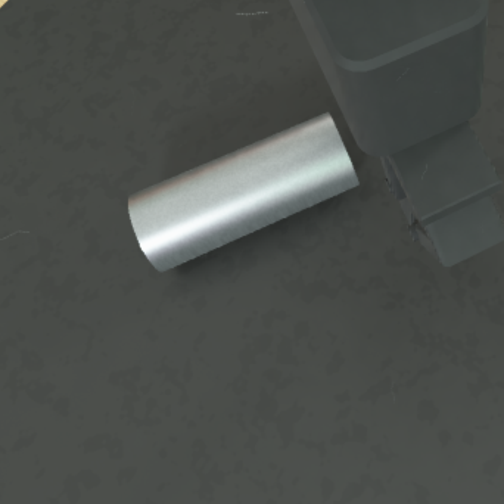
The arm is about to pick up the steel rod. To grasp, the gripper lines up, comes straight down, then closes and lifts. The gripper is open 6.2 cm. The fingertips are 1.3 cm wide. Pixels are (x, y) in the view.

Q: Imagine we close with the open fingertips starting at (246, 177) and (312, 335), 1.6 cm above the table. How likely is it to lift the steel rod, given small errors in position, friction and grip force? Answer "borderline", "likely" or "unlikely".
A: unlikely
